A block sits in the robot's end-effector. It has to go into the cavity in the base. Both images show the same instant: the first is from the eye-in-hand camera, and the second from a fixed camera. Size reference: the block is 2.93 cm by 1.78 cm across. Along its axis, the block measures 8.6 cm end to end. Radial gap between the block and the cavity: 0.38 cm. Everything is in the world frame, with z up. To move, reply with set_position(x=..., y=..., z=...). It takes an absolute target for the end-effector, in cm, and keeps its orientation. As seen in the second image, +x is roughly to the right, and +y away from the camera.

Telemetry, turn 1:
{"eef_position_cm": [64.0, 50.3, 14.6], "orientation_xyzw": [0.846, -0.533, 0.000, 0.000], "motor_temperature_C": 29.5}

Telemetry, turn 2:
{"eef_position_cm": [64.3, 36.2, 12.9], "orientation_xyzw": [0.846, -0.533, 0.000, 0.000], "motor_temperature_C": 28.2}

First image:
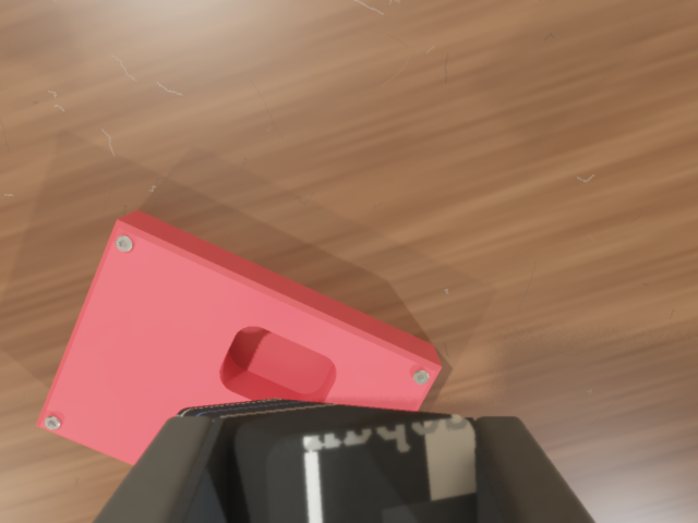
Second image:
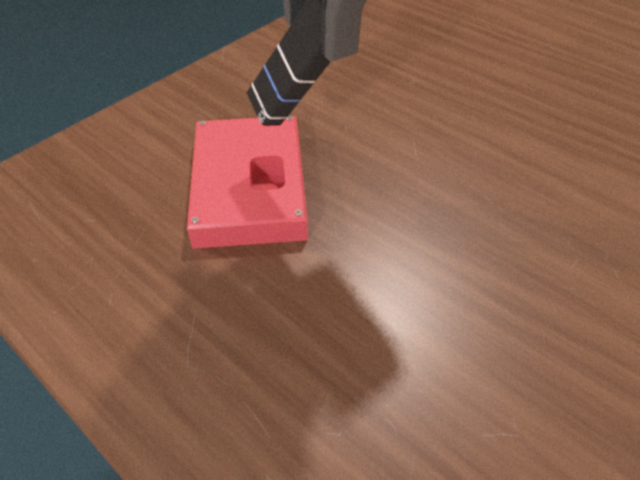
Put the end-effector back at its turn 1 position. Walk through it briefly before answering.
Now at [64.3, 36.2, 12.9]
Move by [-0.3, 14.1, 1.7]
x: 64.3 - 0.3 = 64.0
y: 36.2 + 14.1 = 50.3
z: 12.9 + 1.7 = 14.6
Answer: set_position(x=64.0, y=50.3, z=14.6)
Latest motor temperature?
28.2 C
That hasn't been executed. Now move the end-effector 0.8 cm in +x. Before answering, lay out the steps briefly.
Now at [64.3, 36.2, 12.9]
Move by [0.8, 0.0, 0.0]
x: 64.3 + 0.8 = 65.1
y: 36.2 + 0.0 = 36.2
z: 12.9 + 0.0 = 12.9
Answer: set_position(x=65.1, y=36.2, z=12.9)
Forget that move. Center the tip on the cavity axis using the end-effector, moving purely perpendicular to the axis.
set_position(x=64.1, y=35.5, z=12.9)
